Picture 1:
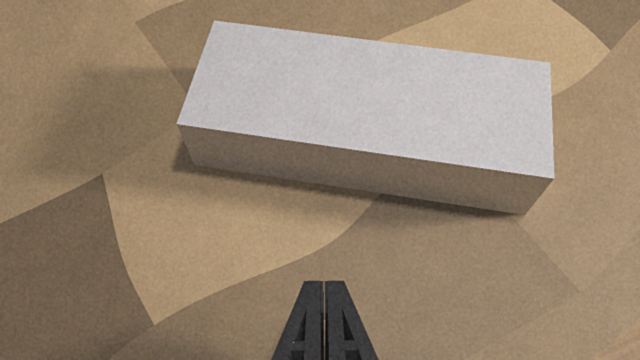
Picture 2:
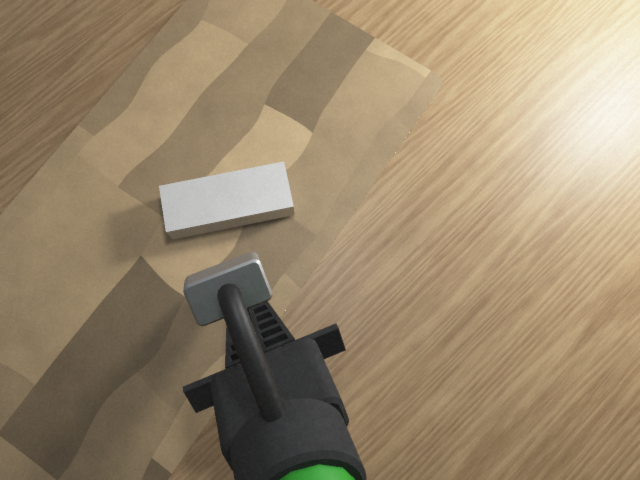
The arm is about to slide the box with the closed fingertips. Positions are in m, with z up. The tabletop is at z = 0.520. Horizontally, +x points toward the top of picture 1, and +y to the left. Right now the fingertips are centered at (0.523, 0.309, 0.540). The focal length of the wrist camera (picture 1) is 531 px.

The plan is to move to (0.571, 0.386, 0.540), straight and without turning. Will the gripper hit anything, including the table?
No

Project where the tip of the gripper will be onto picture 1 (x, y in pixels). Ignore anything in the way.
(79, 158)
